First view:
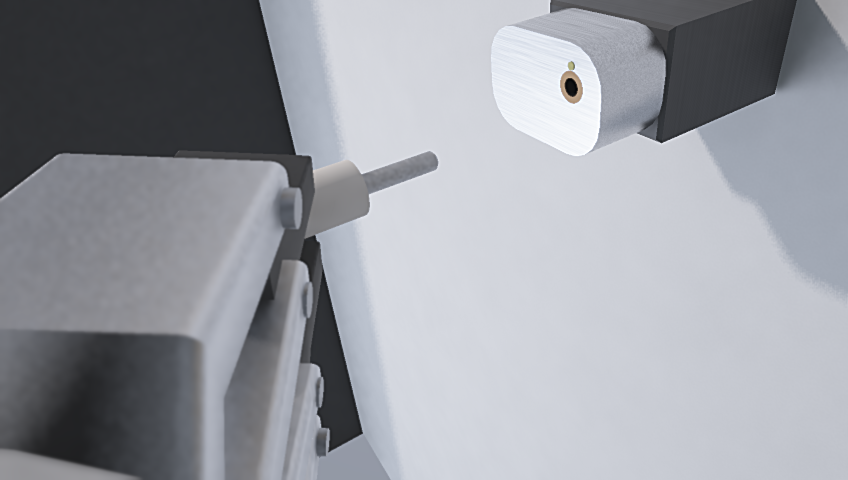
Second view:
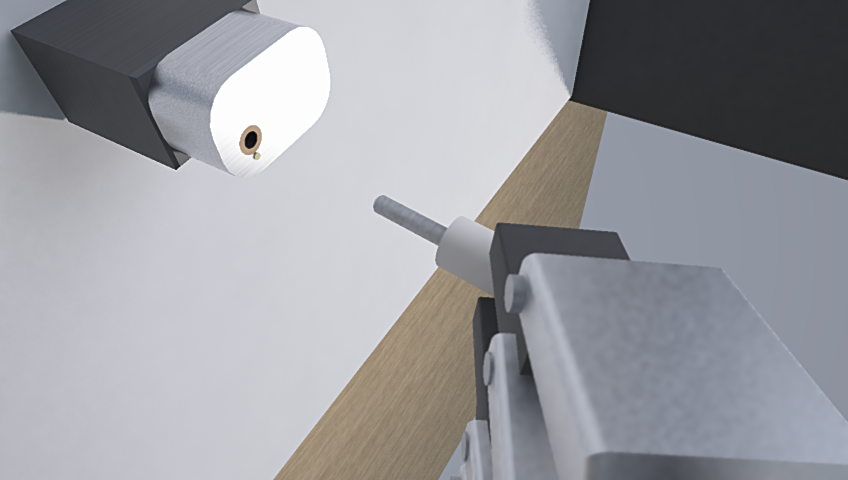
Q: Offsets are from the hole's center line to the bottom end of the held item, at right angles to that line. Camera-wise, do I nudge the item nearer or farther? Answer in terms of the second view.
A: farther
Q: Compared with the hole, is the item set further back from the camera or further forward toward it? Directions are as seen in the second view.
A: Further forward
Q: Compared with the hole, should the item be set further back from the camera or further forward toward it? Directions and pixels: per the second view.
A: Further back
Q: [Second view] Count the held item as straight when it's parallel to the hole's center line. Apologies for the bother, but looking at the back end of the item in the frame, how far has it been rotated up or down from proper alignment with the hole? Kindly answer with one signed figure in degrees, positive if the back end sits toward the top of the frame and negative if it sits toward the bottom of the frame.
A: -5°
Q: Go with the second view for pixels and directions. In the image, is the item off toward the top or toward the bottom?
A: Bottom
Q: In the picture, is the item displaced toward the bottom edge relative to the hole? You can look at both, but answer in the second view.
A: Yes
